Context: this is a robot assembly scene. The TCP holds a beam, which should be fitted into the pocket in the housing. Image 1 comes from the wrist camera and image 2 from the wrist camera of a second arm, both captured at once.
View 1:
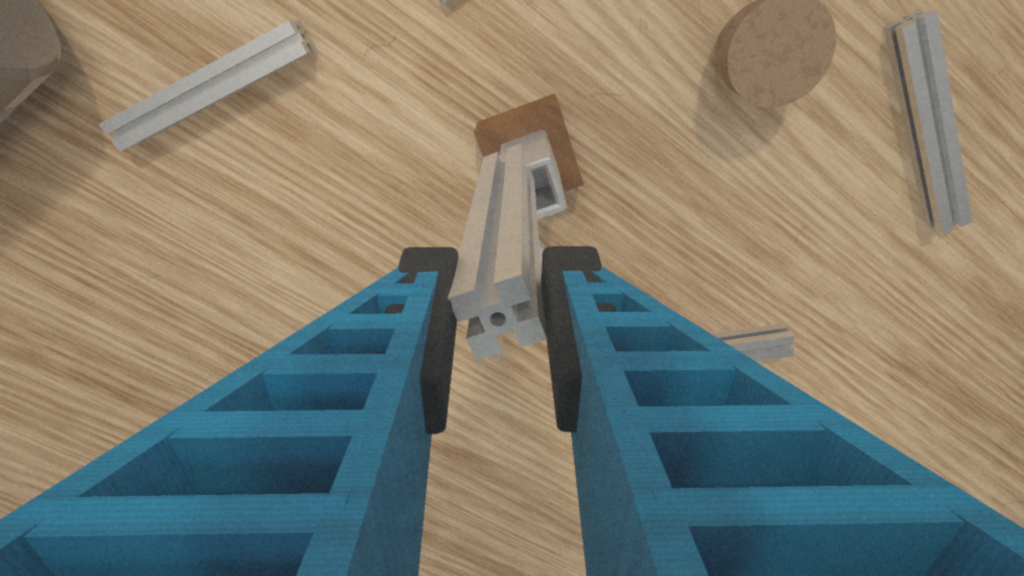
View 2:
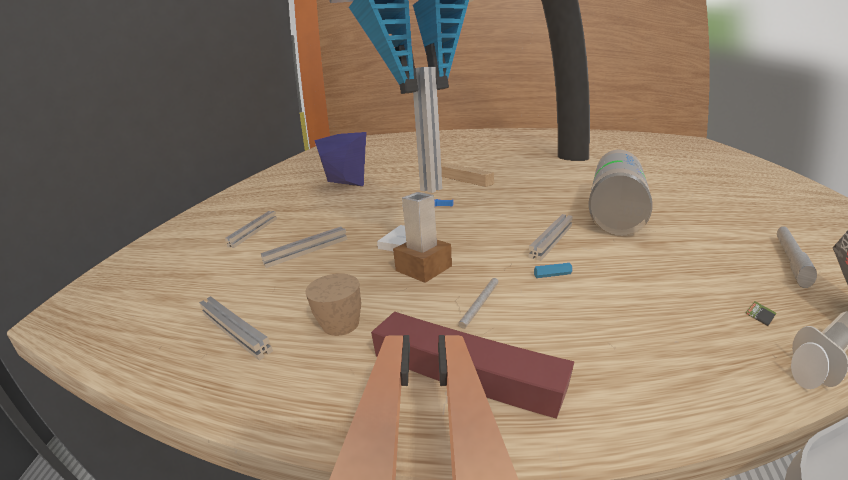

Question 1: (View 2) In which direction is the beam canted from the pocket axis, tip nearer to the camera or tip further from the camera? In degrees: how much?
1° further

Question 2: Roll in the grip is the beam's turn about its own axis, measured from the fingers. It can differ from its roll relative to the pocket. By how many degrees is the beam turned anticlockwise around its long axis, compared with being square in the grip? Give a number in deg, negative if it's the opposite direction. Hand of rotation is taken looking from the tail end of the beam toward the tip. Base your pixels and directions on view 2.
20

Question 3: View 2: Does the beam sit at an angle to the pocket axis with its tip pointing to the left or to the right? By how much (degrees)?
0°

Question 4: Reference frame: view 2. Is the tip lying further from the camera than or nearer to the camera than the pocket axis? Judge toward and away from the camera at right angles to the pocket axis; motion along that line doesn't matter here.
Nearer

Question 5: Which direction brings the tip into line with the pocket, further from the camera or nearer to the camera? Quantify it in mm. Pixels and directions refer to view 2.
5 mm further
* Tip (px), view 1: (509, 168)
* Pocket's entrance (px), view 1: (531, 193)
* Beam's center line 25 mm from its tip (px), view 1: (507, 198)
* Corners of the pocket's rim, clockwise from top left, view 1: (506, 181), (544, 168), (556, 204), (519, 217)
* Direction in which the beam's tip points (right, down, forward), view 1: [0.01, -0.45, 0.89]
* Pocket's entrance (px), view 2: (417, 196)
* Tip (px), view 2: (431, 189)
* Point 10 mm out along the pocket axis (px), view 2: (416, 181)
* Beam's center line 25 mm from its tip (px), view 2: (428, 151)
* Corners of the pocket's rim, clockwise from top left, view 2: (406, 197), (417, 192), (429, 195), (418, 199)
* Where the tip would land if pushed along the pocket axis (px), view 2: (431, 197)
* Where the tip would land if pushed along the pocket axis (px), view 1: (509, 163)

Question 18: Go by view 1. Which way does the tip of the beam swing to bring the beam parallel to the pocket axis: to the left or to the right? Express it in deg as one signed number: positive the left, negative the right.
0
